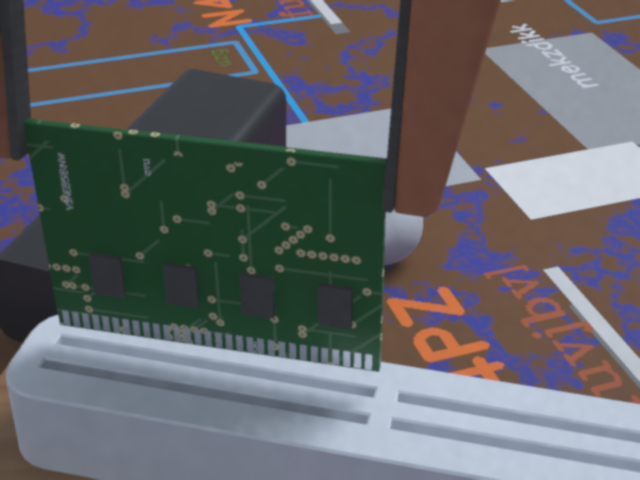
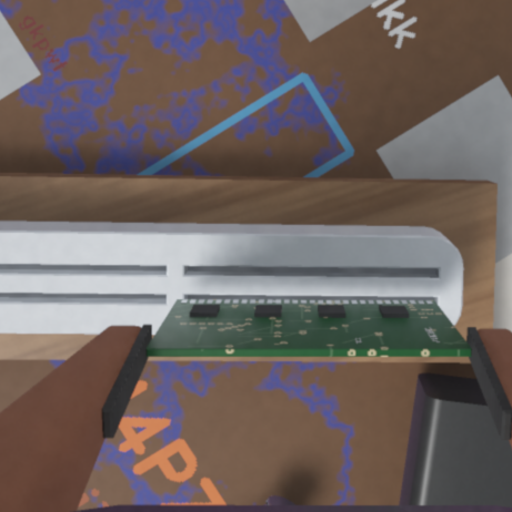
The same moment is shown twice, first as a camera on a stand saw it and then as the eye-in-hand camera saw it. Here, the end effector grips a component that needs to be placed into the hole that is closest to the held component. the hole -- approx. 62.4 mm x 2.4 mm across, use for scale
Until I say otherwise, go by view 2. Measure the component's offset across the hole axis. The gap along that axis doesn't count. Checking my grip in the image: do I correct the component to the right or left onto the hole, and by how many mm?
Right, 1.1 mm
